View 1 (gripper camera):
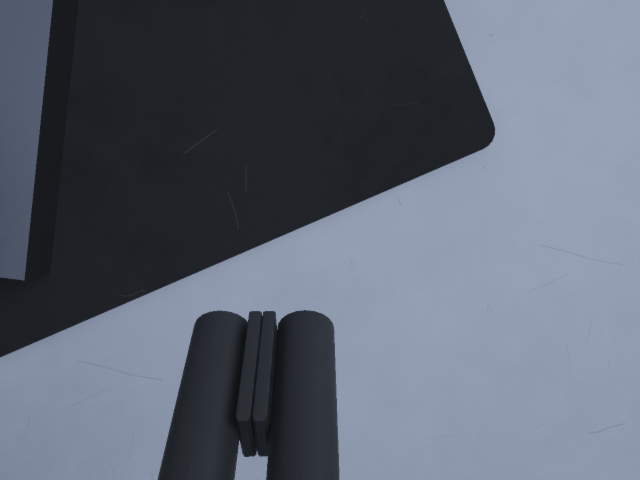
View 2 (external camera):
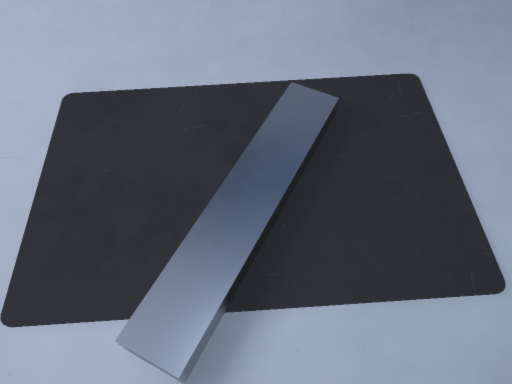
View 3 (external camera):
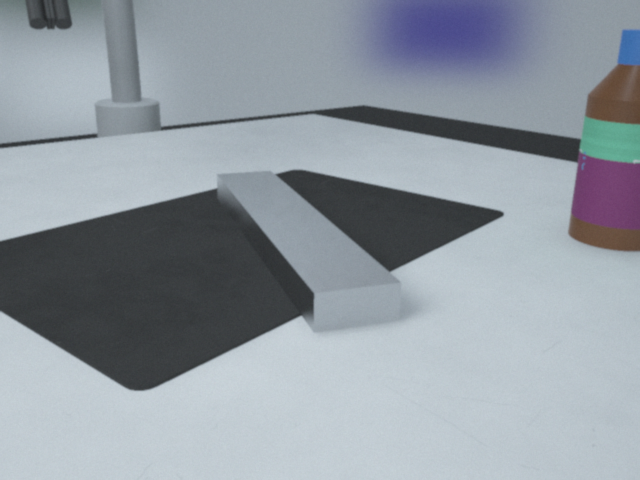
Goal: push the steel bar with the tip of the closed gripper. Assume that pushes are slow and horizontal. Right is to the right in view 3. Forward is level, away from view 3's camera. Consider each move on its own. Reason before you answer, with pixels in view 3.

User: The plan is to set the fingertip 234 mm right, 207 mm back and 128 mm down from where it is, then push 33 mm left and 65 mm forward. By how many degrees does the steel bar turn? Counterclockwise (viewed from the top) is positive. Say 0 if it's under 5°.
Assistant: Center of mass: (286, 229)
Path: (449, 355) to (362, 292)
Looking along the push, its line passes 1 mm left of the center of mass.
That leaves almost no lever to turn it.
Answer: 0

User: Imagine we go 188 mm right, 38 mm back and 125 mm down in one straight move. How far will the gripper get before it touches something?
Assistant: Path of the gripper's tip: (51, 24) to (334, 225)
Height above the table: 133 mm to 8 mm
After 202 mm, a finger hits the steel bar at (287, 206).
Answer: About 202 mm
